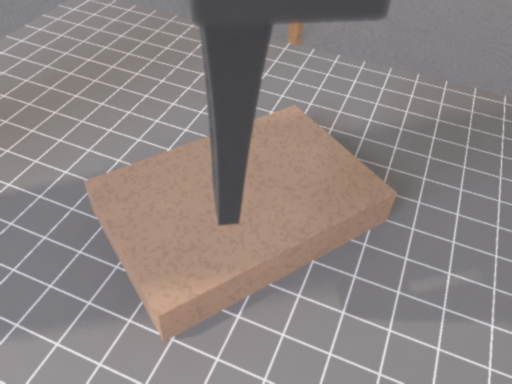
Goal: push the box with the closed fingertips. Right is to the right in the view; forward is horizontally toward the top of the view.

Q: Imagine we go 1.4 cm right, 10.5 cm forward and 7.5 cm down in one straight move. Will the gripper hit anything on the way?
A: Yes.
